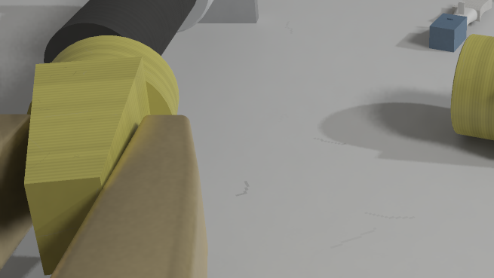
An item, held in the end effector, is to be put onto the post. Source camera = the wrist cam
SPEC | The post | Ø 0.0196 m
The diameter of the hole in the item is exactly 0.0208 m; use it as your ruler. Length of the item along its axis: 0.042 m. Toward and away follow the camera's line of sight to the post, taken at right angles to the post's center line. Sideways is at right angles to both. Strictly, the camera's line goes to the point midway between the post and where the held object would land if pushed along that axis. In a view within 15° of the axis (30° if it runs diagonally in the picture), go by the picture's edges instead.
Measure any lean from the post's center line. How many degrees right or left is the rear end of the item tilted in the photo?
8° right.
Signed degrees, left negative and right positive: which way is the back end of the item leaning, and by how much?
+8°
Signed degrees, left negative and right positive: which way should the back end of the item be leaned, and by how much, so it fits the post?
-8°
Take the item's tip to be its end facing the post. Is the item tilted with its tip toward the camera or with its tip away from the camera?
It's tilted 7° with its tip away from the camera.
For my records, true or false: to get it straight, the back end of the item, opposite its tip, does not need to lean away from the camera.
False
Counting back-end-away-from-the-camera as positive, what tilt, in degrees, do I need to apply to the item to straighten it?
7 degrees
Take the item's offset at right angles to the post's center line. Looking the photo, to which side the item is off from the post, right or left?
Right
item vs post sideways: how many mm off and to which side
5.9 mm, right
